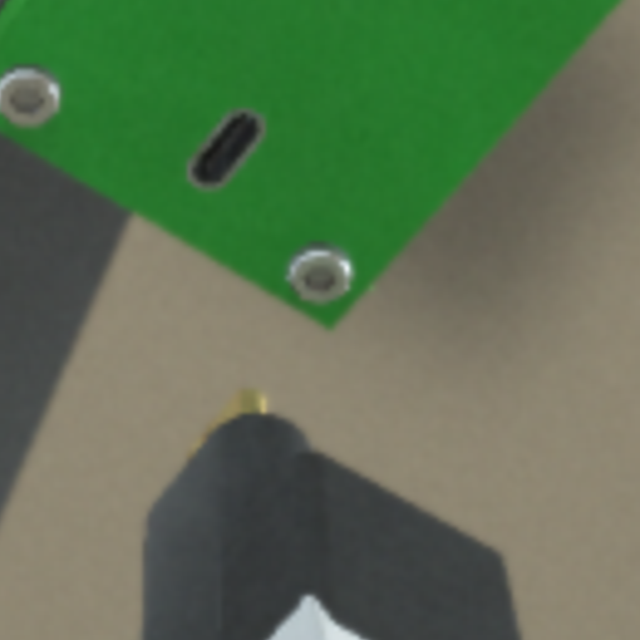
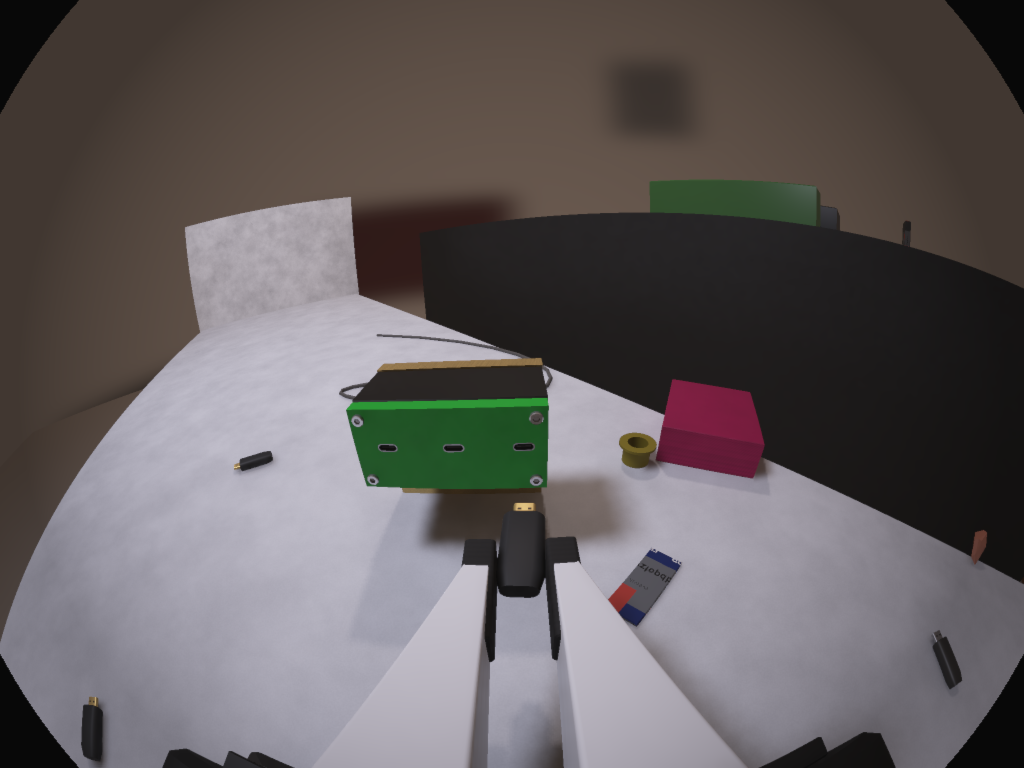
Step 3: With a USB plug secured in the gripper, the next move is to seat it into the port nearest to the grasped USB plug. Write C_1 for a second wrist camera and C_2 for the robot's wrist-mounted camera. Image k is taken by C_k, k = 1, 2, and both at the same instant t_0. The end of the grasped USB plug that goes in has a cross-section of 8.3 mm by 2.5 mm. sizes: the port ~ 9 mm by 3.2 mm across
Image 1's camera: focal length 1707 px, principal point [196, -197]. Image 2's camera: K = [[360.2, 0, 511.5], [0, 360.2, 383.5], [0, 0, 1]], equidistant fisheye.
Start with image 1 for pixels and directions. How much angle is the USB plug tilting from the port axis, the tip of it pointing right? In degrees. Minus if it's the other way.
-2

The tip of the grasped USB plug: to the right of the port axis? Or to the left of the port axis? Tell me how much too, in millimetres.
0.4 mm right
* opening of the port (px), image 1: [226, 149]
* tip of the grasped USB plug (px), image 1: [226, 427]
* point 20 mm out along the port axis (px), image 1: [223, 273]
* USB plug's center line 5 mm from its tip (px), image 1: [227, 471]
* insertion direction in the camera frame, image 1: [0.02, -0.35, 0.94]
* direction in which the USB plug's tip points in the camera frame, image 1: [-0.01, -0.29, 0.96]
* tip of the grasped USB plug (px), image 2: [525, 505]
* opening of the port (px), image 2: [523, 446]
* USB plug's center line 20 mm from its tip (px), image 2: [522, 545]
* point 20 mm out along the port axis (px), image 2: [525, 472]
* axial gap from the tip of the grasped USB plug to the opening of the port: 40.1 mm
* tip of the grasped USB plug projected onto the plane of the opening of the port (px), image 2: [522, 447]
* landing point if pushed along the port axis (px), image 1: [229, 144]

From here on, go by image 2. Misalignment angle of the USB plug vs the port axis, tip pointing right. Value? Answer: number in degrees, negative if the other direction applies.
4

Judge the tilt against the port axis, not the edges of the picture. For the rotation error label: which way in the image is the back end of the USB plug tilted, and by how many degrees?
Left, 4°
